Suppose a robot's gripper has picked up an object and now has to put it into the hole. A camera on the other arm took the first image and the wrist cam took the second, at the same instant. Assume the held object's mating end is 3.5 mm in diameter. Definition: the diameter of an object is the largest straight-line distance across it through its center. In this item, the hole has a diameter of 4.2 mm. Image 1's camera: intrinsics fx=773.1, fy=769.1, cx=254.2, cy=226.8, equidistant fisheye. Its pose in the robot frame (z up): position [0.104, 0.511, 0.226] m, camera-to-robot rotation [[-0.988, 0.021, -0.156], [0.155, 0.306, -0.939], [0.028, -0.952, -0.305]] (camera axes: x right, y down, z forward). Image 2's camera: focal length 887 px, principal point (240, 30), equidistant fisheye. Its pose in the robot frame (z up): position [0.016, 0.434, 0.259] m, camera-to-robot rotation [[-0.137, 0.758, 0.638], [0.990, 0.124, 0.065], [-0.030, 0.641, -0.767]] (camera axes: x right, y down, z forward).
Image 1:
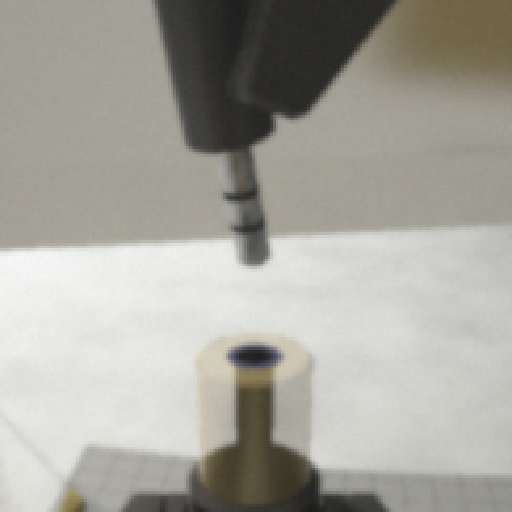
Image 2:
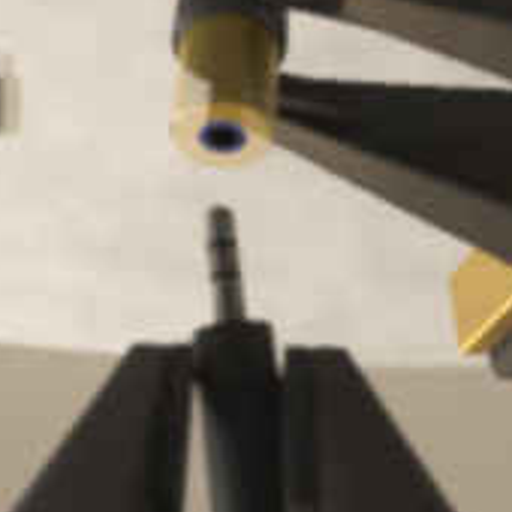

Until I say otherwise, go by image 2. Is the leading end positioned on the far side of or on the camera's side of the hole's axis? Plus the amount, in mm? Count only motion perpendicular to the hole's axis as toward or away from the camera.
0 mm

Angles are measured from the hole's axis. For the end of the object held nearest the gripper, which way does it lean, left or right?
right

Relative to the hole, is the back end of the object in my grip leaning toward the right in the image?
Yes

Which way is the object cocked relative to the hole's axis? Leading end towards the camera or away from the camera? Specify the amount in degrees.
12° towards

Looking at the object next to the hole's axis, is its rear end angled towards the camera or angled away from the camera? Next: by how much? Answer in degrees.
12° away
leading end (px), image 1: (255, 261)
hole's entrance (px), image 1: (254, 356)
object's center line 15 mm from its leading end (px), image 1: (228, 123)
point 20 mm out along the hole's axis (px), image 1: (254, 169)
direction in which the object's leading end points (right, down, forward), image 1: [0.16, 0.85, 0.50]
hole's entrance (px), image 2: (222, 137)
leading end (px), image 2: (217, 209)
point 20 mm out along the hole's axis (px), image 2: (212, 281)
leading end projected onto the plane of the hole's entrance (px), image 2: (222, 136)
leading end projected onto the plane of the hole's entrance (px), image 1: (255, 356)
